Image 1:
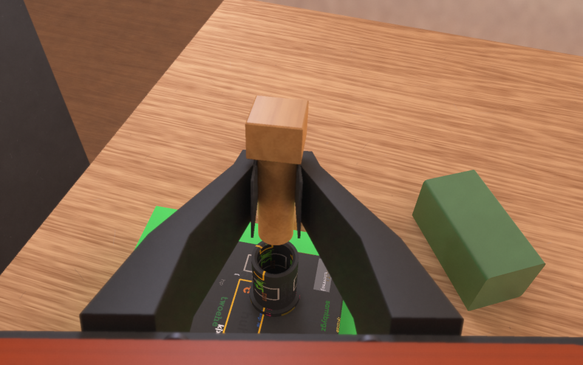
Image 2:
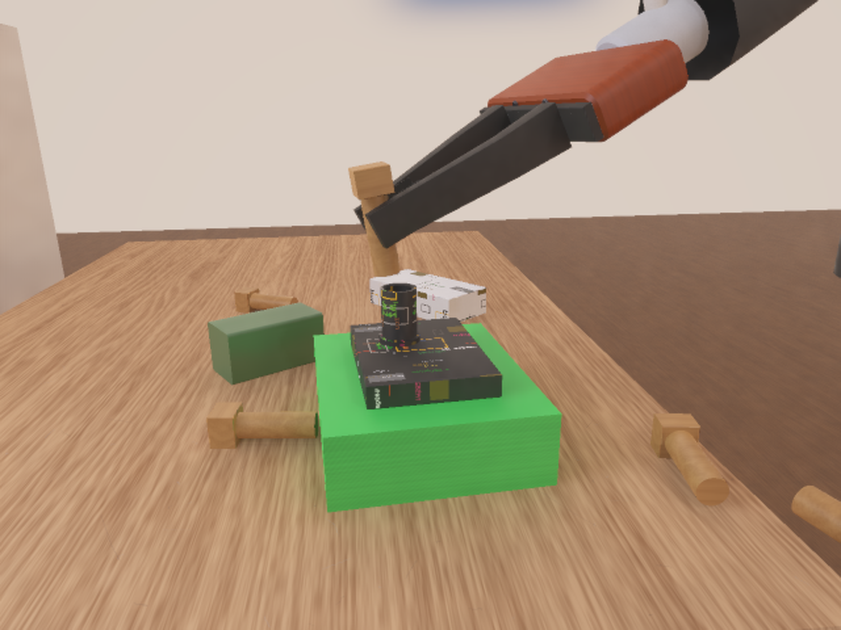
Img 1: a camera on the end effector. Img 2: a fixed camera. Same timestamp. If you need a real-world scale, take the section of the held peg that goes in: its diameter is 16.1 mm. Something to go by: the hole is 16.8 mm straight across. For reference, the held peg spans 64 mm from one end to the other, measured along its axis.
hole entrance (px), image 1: (275, 256)
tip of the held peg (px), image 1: (275, 232)
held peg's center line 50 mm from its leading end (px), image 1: (277, 141)
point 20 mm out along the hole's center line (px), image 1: (275, 231)
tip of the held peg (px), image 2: (387, 272)
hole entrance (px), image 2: (398, 287)
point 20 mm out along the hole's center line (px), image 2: (397, 255)
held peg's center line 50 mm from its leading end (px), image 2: (372, 190)
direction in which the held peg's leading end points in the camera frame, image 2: [0.16, 0.93, 0.34]
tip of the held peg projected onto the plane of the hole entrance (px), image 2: (387, 288)
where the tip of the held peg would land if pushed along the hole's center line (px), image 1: (275, 244)
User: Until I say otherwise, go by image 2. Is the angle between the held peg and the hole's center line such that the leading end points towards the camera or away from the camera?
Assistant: away
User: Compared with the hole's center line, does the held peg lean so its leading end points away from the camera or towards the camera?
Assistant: away
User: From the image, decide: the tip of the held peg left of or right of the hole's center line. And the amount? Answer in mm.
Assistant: left, 6.4 mm
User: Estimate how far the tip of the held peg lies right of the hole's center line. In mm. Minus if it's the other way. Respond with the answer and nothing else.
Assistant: -6.4
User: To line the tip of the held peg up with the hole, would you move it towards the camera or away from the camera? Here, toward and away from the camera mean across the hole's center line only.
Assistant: away
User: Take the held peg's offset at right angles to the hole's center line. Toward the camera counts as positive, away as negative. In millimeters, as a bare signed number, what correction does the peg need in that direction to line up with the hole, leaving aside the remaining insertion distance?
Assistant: -2.1
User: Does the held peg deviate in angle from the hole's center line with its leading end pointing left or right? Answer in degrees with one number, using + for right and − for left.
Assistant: 8
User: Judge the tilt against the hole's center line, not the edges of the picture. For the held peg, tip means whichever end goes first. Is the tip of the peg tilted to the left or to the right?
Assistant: The tip is tilted to the right.
